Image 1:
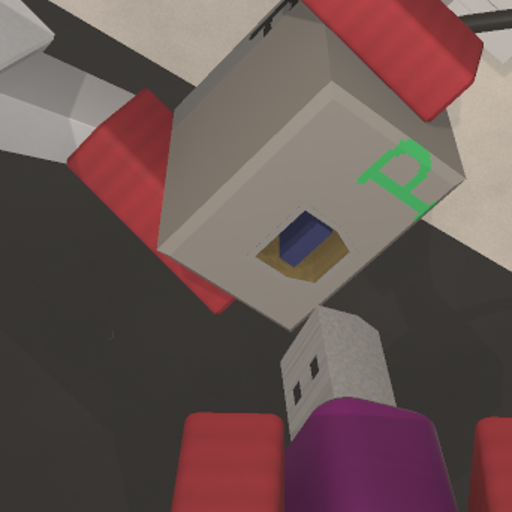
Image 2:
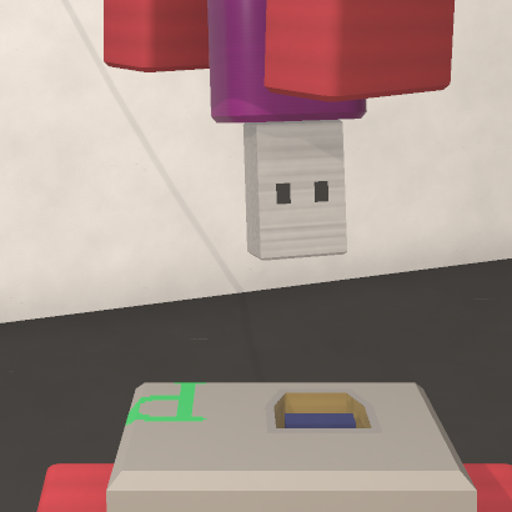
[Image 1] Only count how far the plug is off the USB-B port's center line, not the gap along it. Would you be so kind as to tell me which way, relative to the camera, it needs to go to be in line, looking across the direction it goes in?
Away from the camera

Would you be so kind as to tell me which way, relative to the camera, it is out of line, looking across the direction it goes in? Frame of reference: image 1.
Toward the camera

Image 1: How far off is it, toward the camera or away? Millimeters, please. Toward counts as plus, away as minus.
+2 mm

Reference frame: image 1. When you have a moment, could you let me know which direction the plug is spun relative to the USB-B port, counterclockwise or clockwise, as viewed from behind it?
Counterclockwise

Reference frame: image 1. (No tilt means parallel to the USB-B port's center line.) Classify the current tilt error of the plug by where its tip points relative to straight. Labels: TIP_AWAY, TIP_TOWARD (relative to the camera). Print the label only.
TIP_TOWARD

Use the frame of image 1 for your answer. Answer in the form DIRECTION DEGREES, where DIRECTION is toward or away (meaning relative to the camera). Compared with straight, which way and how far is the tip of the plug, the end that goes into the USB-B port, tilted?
toward 2.3

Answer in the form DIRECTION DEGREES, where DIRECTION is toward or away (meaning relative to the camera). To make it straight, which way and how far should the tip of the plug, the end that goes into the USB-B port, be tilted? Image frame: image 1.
away 2.3

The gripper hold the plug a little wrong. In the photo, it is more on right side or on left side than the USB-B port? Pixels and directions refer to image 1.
Right side

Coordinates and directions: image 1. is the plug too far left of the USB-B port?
no

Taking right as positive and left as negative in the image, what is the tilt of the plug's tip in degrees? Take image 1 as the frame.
-4.9°
